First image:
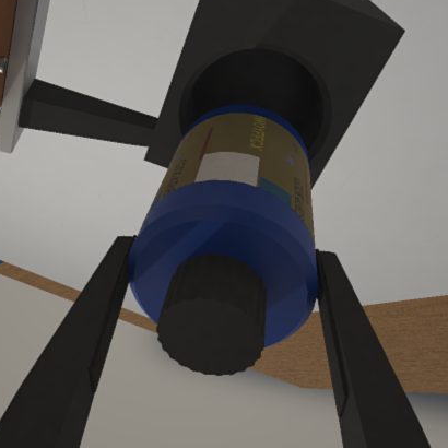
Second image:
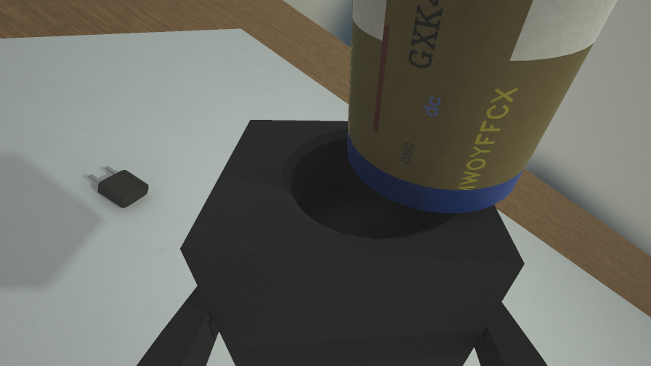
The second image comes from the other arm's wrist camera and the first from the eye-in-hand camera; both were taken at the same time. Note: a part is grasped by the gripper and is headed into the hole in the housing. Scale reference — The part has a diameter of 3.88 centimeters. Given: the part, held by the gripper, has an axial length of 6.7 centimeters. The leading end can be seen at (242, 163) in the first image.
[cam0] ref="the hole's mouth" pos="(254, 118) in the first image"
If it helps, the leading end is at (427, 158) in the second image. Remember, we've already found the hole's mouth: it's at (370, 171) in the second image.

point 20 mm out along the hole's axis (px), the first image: (255, 150)
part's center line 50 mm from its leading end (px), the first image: (221, 274)
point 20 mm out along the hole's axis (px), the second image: (377, 93)
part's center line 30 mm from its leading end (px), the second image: (461, 25)
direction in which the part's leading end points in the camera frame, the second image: [0.02, 0.73, 0.69]
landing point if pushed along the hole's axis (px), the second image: (424, 168)
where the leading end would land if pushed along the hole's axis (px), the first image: (242, 158)
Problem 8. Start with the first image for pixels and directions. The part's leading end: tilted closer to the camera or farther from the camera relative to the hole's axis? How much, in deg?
farther, 1°
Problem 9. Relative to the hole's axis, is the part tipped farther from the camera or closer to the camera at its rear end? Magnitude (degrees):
closer, 1°
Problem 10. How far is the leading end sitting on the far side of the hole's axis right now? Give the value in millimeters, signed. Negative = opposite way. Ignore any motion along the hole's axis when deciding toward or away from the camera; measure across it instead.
+13
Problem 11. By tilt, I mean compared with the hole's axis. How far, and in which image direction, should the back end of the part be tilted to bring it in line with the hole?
4° to the right
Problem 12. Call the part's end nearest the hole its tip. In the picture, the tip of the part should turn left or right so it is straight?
left
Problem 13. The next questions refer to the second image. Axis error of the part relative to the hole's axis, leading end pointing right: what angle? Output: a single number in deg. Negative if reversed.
-1
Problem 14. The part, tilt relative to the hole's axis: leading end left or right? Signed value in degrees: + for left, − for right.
+1
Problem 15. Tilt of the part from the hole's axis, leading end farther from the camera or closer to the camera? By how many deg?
farther, 5°
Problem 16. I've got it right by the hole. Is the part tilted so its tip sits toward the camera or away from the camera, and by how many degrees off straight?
Tip away from the camera, 5°
